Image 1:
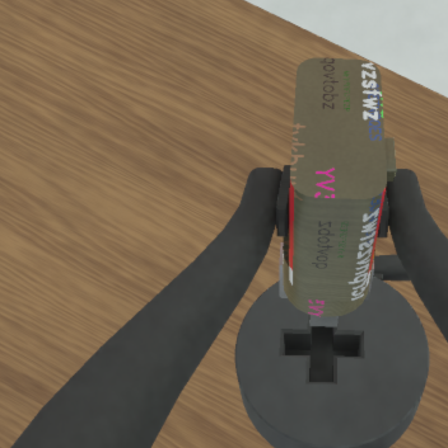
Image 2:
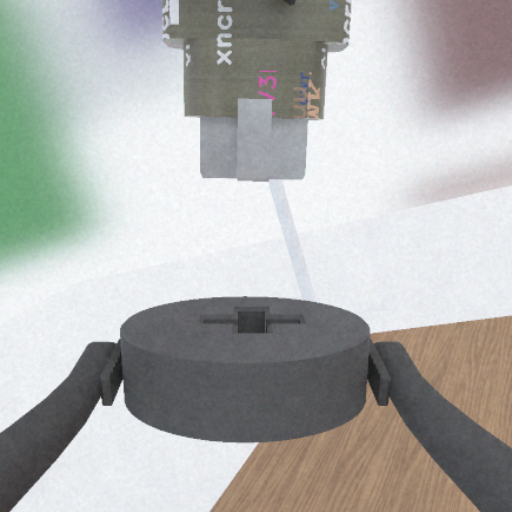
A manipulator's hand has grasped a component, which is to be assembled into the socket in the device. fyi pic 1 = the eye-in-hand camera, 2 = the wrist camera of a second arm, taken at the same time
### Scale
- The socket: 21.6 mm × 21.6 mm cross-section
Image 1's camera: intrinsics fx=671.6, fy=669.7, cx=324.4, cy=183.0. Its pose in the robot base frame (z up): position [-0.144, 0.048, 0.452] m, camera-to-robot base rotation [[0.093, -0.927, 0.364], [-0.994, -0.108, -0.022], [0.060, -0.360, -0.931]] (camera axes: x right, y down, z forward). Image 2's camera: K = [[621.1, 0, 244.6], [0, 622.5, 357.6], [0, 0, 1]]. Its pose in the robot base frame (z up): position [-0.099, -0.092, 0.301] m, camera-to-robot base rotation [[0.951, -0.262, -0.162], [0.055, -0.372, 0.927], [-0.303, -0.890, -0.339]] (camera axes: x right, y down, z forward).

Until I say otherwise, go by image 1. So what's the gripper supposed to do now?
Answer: It's lined up and straight, so push it straight in.
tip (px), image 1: (324, 288)
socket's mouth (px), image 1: (322, 343)
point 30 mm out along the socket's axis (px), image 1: (323, 289)
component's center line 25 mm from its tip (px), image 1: (329, 228)
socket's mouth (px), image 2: (251, 318)
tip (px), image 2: (252, 178)
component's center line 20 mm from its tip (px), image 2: (255, 72)
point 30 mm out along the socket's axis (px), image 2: (252, 178)
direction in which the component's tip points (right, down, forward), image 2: [-0.02, 0.94, 0.34]
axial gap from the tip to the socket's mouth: 30.1 mm
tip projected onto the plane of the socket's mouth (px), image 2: (251, 319)
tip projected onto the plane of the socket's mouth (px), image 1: (322, 343)
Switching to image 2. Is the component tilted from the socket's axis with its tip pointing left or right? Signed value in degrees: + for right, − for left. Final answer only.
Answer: -1
